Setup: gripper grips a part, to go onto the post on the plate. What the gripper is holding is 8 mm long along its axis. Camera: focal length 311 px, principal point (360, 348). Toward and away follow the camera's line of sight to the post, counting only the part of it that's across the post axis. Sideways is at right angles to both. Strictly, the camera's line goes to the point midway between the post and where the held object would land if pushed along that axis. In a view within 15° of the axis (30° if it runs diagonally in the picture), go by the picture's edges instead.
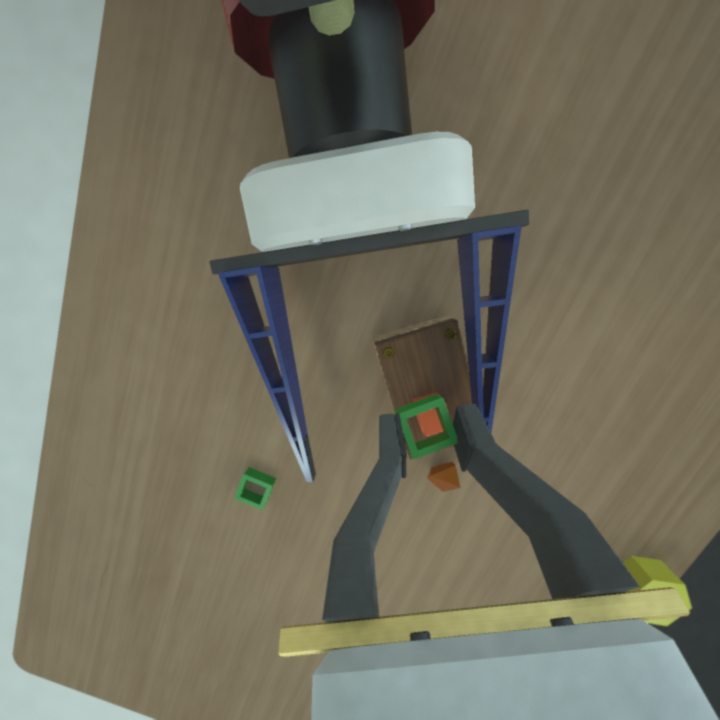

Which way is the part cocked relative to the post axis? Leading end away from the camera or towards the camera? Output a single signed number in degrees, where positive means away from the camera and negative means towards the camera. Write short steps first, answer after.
Leading end at (423, 422)
10 mm back along its center line: (429, 429)
If it were straight, that would be at (428, 433)
The difference has a component of 2.5 px towards the camera
At about 2.25 px/mm, that's 2.5 / 2.25 = 1.1 mm
Its rear end leans asin(1.1 / 10) = 6° that way, so its leading end points away from the camera
Answer: 6
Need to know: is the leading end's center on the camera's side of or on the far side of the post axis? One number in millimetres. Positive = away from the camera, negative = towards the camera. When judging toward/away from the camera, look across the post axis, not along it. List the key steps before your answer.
Leading end at (423, 422), post at (435, 420)
Gap along the axis ≈ 10.1 mm
Pushed straight on, it lands at (418, 413)
Its miss has a component of 14.2 px towards the camera
Scale that way ≈ 1.96 px/mm
Offset = 14.2 / 1.96 = 7.2 mm
Answer: -7.2
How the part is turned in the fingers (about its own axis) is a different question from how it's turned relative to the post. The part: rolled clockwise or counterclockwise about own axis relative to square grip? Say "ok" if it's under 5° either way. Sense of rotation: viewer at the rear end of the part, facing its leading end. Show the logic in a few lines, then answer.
Across its leading end, its midline runs from (401, 431) to (444, 414)
Square in the fingers, that would run from (400, 425) to (445, 419)
So it's rolled about 13° counterclockwise
Answer: counterclockwise
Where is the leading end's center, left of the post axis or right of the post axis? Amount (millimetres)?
5.6 mm left
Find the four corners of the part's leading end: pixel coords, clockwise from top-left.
(393, 409), (437, 393), (452, 436), (409, 452)
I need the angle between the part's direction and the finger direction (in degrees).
42
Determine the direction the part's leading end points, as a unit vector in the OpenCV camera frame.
[-0.05, -0.05, 1.00]
